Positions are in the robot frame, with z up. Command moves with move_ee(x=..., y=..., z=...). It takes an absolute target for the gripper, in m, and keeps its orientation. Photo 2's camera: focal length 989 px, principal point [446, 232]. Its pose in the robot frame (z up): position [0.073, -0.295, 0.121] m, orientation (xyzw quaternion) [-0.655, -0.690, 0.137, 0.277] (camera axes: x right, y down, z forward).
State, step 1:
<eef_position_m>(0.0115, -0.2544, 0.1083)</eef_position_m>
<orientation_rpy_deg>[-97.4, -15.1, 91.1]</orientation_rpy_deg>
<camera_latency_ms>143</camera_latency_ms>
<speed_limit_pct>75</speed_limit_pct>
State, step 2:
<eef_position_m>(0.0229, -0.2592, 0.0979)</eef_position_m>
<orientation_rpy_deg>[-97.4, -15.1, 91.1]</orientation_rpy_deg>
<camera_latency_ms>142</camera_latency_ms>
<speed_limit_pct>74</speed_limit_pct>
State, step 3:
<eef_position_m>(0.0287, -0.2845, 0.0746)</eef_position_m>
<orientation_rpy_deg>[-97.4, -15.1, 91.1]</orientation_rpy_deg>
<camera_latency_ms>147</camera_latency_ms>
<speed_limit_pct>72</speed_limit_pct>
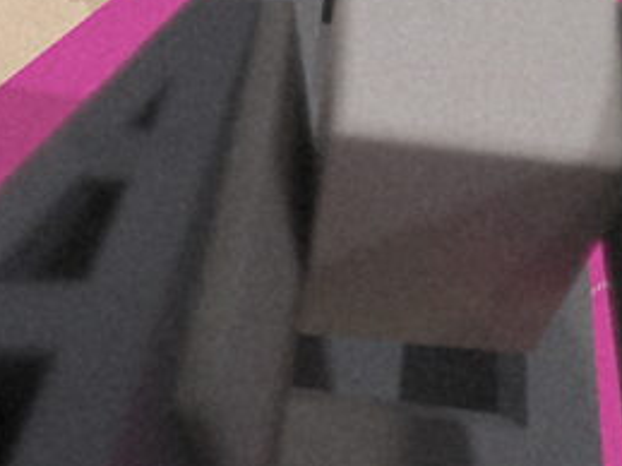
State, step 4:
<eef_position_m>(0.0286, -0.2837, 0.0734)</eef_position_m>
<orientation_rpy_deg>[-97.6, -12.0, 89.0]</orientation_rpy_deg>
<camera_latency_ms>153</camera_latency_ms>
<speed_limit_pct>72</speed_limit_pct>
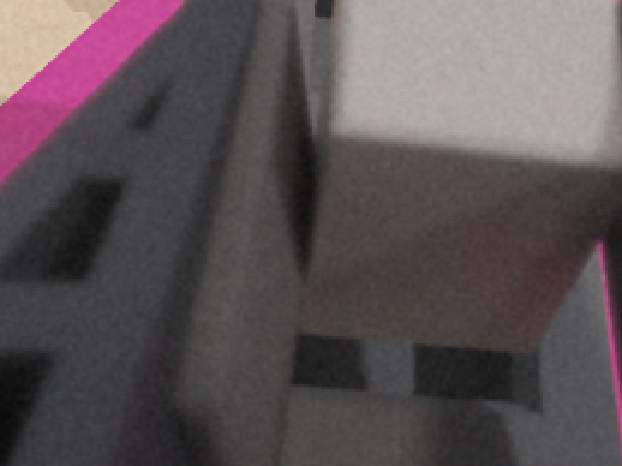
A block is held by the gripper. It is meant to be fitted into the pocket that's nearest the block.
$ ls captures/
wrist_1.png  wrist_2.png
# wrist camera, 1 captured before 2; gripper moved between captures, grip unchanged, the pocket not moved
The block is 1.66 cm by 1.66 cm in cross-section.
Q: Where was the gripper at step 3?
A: (0.0287, -0.2845, 0.0746)

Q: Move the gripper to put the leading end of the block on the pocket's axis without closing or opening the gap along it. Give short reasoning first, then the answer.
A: Now at (0.0286, -0.2837, 0.0734)
Move by (-0.0004, 0.0000, 0.0000)
x: 0.0286 - 0.0004 = 0.0282
y: -0.2837 + 0.0000 = -0.2837
z: 0.0734 + 0.0000 = 0.0734
So: move_ee(x=0.0282, y=-0.2837, z=0.0734)
